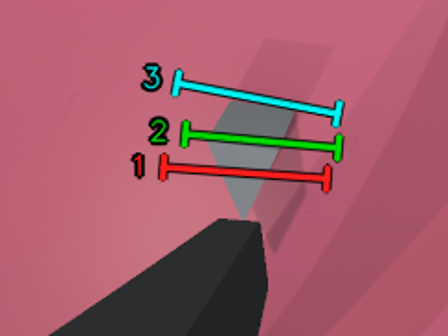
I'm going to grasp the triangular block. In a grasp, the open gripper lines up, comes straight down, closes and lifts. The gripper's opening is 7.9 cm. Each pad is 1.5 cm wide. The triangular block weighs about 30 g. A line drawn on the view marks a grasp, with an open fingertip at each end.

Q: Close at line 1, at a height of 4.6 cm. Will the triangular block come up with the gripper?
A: No.
